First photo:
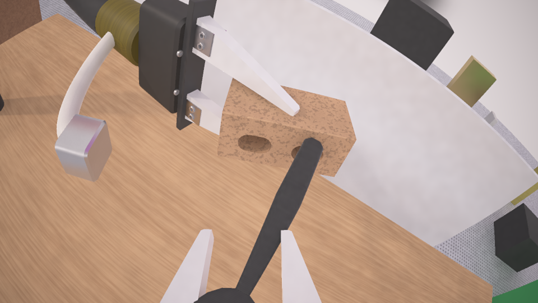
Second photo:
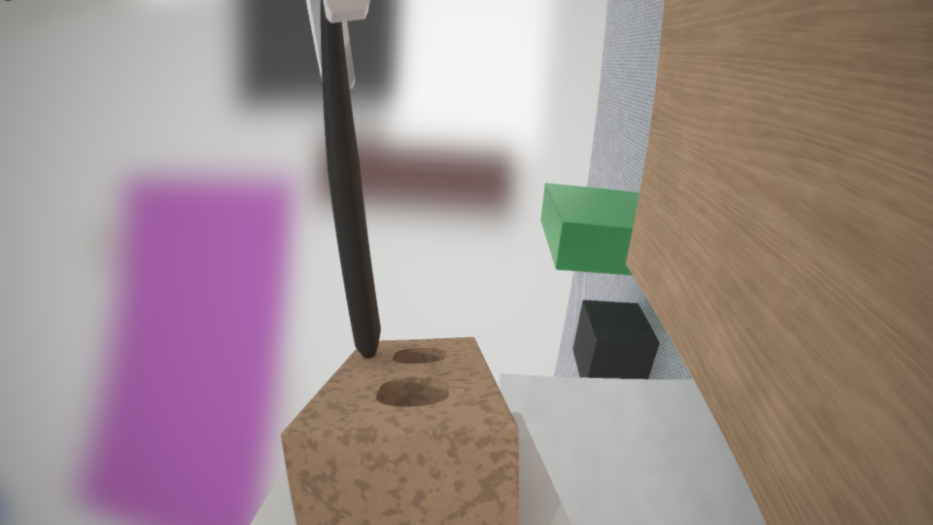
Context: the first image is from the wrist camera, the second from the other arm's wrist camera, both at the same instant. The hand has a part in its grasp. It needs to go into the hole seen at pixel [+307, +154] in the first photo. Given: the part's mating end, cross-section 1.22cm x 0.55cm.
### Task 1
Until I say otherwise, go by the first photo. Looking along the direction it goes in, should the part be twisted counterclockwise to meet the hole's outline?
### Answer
Yes.
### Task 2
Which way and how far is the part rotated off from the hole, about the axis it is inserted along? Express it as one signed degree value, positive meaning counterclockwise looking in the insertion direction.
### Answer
-5°
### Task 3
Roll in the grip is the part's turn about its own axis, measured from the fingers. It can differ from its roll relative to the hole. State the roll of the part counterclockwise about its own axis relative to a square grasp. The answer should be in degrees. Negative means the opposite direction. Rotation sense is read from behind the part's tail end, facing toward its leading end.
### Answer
-20
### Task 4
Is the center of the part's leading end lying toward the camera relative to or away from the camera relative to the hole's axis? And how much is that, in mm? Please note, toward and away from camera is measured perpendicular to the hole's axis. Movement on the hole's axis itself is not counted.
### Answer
toward, 11.4 mm
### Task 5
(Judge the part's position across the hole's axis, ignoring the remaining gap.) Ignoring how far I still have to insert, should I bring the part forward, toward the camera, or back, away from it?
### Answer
I should bring it back.
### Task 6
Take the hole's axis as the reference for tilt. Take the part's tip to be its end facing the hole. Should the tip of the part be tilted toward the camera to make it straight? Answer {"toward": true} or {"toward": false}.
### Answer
{"toward": true}
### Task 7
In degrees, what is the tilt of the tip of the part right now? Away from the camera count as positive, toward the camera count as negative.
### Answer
+10°
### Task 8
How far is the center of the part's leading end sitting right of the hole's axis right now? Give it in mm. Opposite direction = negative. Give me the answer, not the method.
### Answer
5.3
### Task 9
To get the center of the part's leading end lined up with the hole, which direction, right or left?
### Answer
left
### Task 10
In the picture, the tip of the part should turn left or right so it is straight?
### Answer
left
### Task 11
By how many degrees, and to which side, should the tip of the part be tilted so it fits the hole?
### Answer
18° to the left
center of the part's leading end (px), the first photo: (315, 141)
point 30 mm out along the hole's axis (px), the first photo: (310, 195)
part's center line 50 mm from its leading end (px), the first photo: (286, 204)
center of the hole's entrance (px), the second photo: (419, 355)
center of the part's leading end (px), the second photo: (370, 350)
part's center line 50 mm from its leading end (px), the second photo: (342, 153)
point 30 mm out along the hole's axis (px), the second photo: (414, 236)
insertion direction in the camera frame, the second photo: [0.04, 1.00, 0.01]
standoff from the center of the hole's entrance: 1.4 mm
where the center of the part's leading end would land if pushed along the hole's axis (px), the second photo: (371, 356)
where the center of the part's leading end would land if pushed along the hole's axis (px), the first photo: (314, 139)
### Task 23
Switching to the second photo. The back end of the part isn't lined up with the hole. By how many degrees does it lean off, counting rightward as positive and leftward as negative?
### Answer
-4°
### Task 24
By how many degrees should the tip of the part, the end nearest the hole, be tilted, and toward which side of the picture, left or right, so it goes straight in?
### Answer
4° to the left
